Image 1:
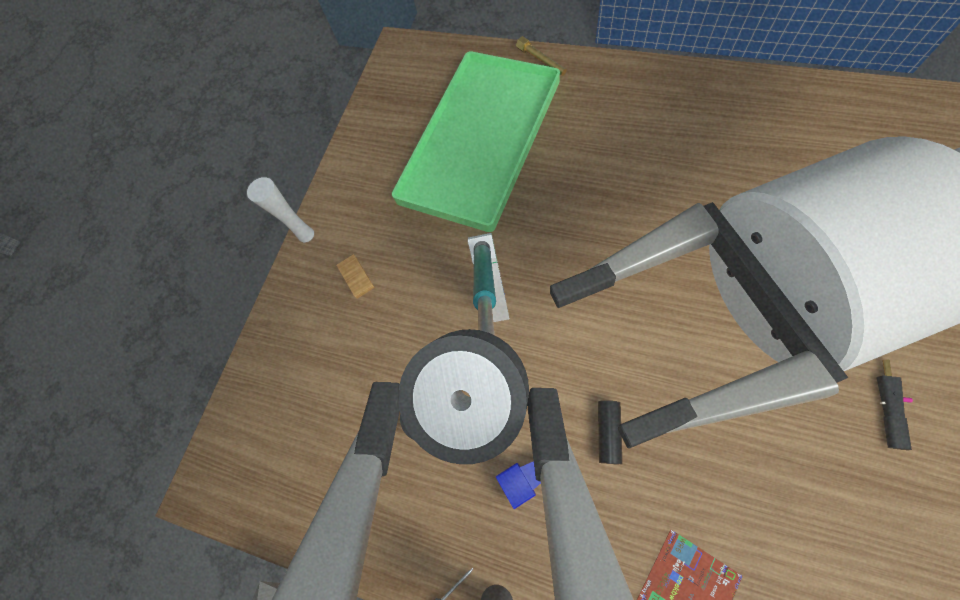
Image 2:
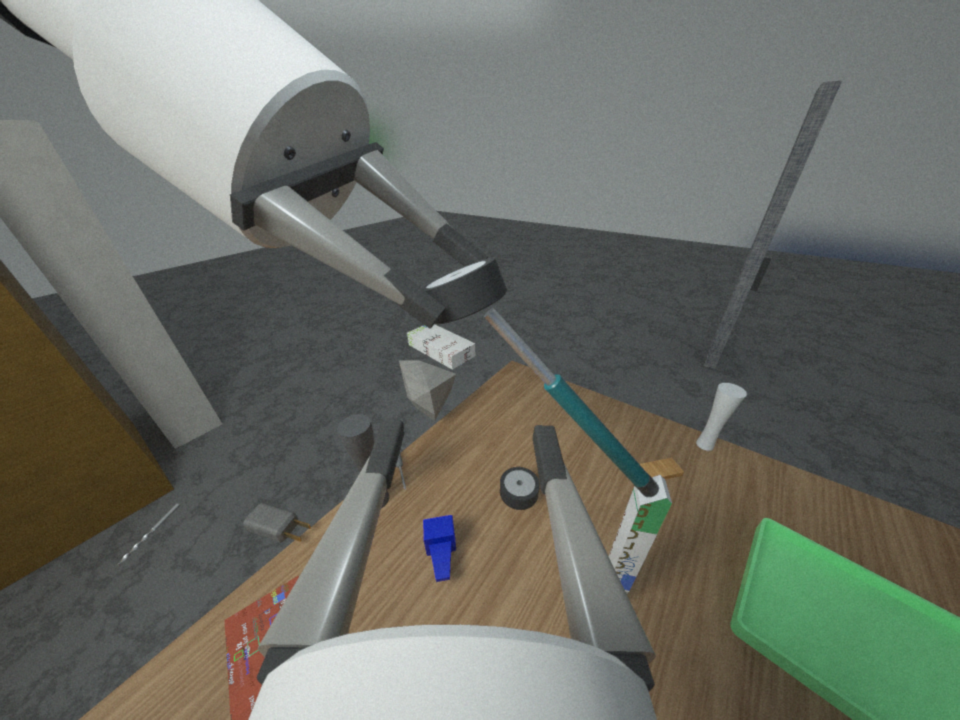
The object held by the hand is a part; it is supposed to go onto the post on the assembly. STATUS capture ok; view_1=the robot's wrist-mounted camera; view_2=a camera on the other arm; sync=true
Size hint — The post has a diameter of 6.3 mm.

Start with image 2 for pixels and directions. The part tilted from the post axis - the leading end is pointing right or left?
Left
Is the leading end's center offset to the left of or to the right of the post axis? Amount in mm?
4.7 mm left
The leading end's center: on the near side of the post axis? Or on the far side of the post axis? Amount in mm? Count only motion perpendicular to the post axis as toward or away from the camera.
11.0 mm to the far side
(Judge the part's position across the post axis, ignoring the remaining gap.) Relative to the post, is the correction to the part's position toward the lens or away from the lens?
Toward the lens
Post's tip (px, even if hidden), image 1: (487, 351)
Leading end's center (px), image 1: (470, 387)
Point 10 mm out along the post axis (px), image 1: (487, 365)
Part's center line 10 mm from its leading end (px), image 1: (465, 394)
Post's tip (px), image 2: (488, 312)
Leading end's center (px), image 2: (469, 306)
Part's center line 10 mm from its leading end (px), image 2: (461, 287)
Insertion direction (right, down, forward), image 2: [0.67, 0.69, 0.28]
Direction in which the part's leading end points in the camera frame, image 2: [0.38, 0.86, 0.35]
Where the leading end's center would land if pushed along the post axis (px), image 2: (478, 315)
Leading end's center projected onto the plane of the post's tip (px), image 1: (470, 377)
